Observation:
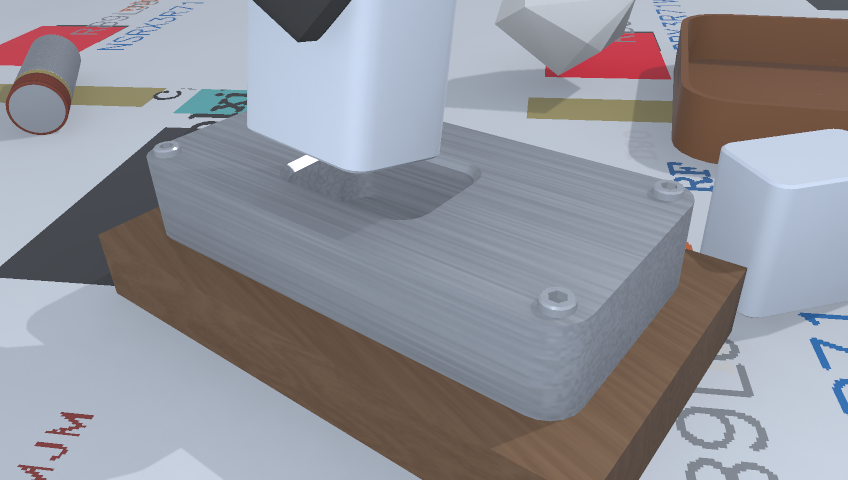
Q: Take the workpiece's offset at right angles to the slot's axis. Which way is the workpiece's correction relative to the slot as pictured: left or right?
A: Right

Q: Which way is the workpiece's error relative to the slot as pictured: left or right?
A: Left

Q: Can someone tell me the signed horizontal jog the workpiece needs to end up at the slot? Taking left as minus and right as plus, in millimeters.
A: +7.1 mm

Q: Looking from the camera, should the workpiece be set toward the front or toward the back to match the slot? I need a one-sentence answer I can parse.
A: It should be set toward the back.

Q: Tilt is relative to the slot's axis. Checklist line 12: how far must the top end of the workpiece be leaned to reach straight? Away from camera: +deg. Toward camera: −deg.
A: -7°

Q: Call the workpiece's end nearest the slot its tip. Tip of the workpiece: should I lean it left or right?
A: Right.
